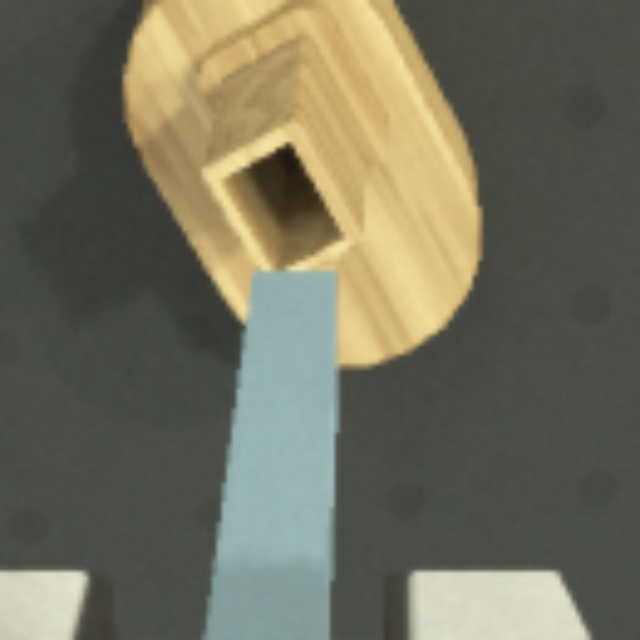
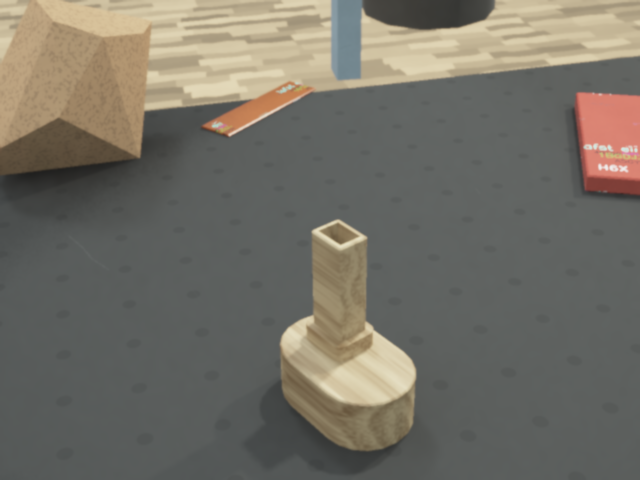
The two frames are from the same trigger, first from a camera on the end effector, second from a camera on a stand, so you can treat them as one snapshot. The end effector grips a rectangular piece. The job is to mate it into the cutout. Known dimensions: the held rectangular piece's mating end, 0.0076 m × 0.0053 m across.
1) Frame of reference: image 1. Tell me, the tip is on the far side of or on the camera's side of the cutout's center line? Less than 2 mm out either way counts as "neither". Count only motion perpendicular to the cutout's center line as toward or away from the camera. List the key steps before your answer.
Image 1: tip at [295, 329], cutout at [282, 209]
Image 2: tip at [345, 73], cutout at [339, 233]
Let g be the gap along the axis, d the offset away from image 1's camera, and s the offset to the right in image 1
s ≈ 1.8 mm
In image 1 it looks 7.3 mm out along the axis: 0.3 g + 0.95 d - 0.01 s = 7.3
In image 2 it looks 35.7 mm out along the axis: 0.85 g - 0.53 d + 0.03 s = 35.7
Solving: g = 39.1 mm, d = -4.6 mm
Final answer: Camera's side

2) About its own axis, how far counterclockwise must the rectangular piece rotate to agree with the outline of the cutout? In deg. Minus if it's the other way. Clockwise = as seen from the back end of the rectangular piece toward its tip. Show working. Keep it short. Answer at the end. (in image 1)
Across its tip, its midline runs from [254, 329] to [336, 329]
Matched to the cutout, that would run from [260, 348] to [331, 310]
So it's rolled about 29° clockwise
Final answer: +29

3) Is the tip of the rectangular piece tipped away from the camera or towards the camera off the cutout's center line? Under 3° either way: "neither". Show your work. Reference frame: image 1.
If it were straight, the rectangular piece would be seen about 20° from end-on
It's seen about 19° from end-on
Its back end leans 20 - 19 = 1° towards the camera, so its tip points away from the camera
Final answer: neither

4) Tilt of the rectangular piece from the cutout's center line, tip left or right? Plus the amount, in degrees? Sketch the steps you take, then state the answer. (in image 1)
Tip at [295, 329]
30 mm back along its center line: [281, 511]
If it were straight, that would be at [276, 521]
The difference has a component of 3.5 px right
At about 18.51 px/mm, that's 3.5 / 18.51 = 0.2 mm
Its back end leans asin(0.2 / 30) = 0° that way
Final answer: 0°
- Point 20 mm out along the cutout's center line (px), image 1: [272, 295]
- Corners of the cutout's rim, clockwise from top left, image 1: [219, 180], [290, 141], [345, 238], [275, 275]
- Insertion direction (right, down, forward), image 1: [0.00, -0.52, 0.86]
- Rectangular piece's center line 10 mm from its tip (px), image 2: [345, 29]
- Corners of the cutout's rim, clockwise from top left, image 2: [317, 230], [337, 222], [360, 236], [340, 245]
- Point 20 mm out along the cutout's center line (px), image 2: [338, 159]
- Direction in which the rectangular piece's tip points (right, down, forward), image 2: [0.01, 0.86, 0.52]
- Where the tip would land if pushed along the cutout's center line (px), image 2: [345, 223]
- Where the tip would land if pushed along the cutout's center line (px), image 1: [313, 153]
